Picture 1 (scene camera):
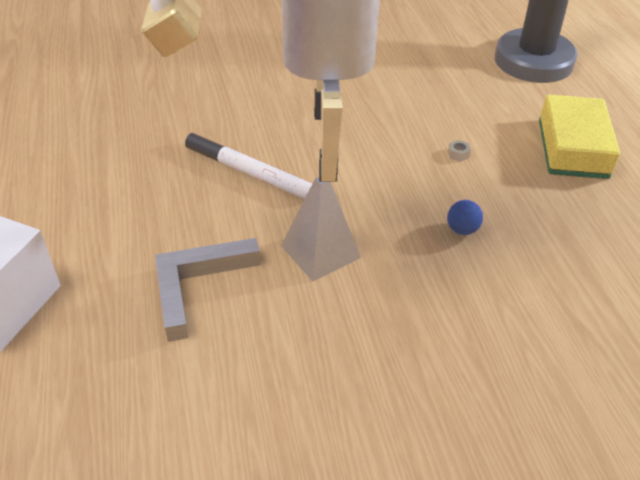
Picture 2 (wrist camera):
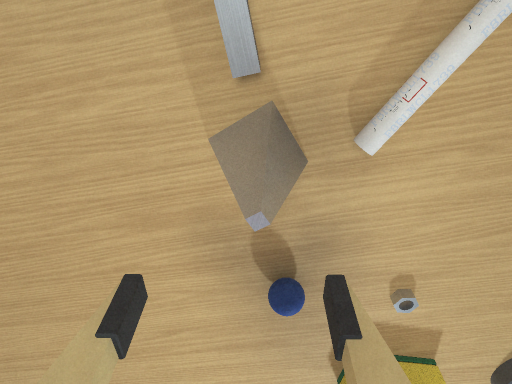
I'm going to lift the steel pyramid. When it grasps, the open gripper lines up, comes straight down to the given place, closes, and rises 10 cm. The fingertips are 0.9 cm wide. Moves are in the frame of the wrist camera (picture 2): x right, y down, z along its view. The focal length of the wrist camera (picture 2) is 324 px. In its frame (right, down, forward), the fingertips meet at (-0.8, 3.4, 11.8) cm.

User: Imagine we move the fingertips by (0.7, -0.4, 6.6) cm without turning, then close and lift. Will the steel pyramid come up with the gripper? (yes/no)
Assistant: no

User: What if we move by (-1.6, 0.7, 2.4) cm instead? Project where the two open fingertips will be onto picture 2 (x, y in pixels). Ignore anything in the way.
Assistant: (126, 286) and (274, 286)

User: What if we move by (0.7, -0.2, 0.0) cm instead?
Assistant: (164, 279) and (342, 280)
